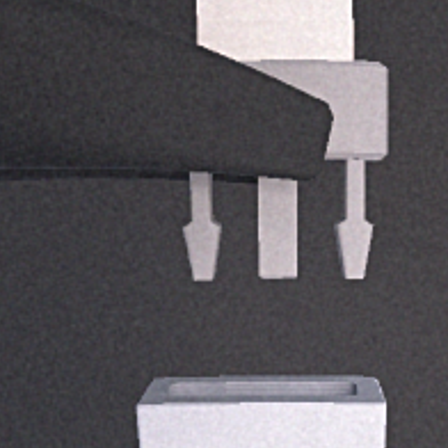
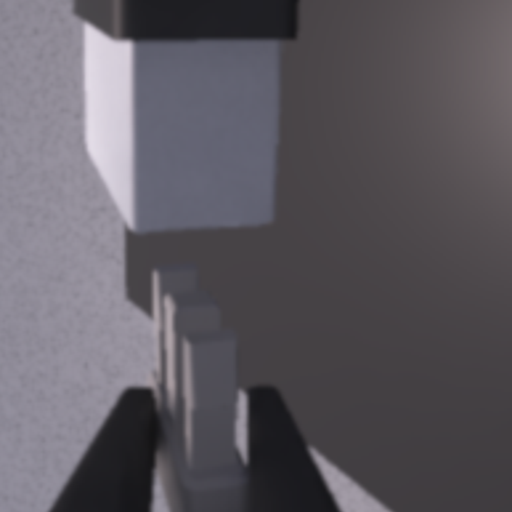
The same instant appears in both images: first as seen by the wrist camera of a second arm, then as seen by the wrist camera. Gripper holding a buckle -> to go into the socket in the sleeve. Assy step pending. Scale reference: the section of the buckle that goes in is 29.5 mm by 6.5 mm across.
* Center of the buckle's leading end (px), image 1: [278, 276]
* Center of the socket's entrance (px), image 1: [262, 388]
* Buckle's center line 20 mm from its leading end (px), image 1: [276, 152]
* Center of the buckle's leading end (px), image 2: [191, 299]
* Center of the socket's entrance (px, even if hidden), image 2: [167, 180]
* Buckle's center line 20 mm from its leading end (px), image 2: [193, 422]
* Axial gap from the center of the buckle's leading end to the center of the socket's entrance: 18 mm
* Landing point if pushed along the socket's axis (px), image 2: [192, 173]
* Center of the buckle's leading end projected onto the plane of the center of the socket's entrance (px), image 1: [279, 381]
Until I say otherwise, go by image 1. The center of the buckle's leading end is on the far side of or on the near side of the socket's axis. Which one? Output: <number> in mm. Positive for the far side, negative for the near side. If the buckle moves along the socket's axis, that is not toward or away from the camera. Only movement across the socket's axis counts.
4
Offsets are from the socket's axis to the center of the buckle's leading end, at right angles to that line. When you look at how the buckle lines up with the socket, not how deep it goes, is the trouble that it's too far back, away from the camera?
Yes
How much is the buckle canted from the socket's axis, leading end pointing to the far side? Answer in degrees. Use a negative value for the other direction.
-1.2
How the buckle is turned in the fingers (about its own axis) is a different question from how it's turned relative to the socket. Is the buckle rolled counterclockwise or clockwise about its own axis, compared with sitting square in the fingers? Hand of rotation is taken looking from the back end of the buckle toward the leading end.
Clockwise
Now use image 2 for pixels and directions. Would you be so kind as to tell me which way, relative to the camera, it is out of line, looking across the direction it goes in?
Away from the camera
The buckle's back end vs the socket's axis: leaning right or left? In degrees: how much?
Right, 1.2°
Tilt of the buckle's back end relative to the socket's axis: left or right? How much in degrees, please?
Right, 1.2°
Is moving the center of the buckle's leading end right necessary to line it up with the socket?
No
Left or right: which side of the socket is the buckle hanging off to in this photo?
right
